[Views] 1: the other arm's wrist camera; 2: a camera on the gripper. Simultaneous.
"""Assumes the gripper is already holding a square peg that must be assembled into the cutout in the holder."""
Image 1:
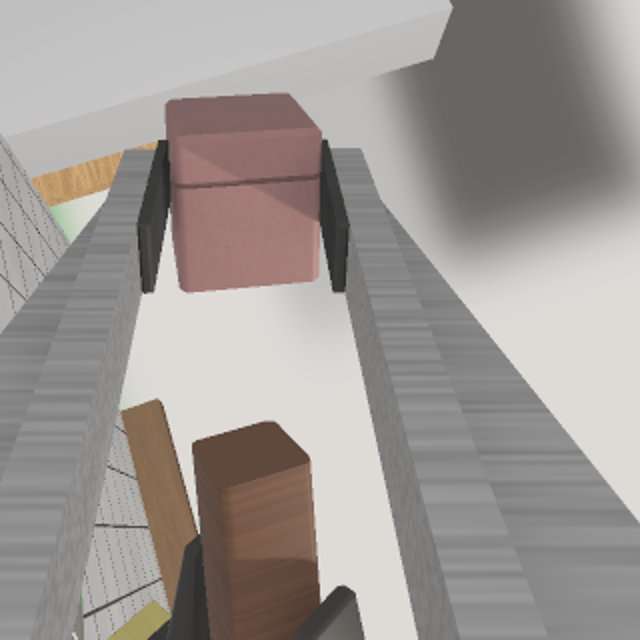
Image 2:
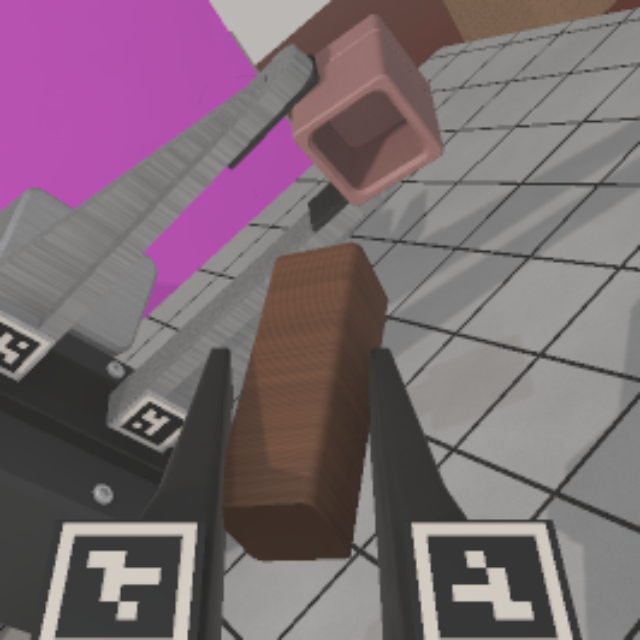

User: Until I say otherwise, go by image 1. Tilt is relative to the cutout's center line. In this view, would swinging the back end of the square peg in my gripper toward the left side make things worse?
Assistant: No
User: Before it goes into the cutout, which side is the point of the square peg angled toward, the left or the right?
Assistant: It's angled toward the left.
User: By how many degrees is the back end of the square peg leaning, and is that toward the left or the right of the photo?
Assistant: 4°, toward the right.
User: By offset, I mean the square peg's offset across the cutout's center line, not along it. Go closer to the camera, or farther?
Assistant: Farther.
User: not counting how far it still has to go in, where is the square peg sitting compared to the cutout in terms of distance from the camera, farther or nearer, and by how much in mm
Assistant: nearer, 10.2 mm
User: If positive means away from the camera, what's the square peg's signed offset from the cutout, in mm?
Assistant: -10.2 mm
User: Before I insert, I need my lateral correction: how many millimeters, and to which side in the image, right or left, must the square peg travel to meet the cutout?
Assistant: 0.7 mm, left
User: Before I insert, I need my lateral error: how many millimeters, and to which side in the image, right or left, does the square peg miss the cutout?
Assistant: 0.7 mm, right
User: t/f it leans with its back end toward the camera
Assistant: true
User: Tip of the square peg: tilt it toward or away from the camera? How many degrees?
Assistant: Toward, 11°
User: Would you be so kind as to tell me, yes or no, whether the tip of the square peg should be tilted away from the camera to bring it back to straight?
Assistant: No
